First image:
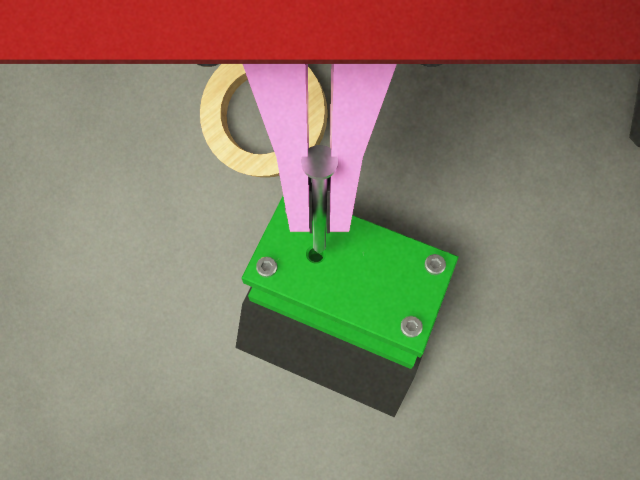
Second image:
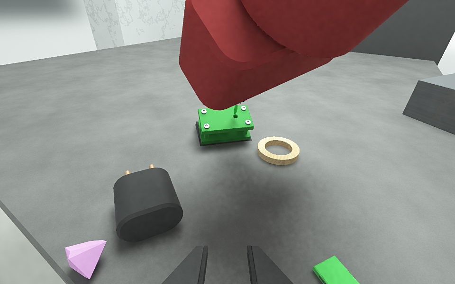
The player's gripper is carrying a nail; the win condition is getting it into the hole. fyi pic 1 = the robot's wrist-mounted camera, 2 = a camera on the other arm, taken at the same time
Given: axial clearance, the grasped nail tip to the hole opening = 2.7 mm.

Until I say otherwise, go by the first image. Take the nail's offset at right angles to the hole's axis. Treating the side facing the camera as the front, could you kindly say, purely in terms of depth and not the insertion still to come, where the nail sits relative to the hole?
In front of it
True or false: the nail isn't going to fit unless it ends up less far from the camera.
False
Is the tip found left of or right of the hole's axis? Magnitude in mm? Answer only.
right, 1.0 mm
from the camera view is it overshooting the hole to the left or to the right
to the right
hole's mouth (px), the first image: (316, 253)
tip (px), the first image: (319, 253)
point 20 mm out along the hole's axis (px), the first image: (315, 226)
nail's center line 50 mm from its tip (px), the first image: (319, 168)
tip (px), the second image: (234, 114)
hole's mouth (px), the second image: (235, 116)
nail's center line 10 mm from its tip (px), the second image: (235, 108)
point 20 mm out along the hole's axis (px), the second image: (238, 103)
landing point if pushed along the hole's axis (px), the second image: (234, 116)
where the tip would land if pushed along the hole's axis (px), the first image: (319, 256)
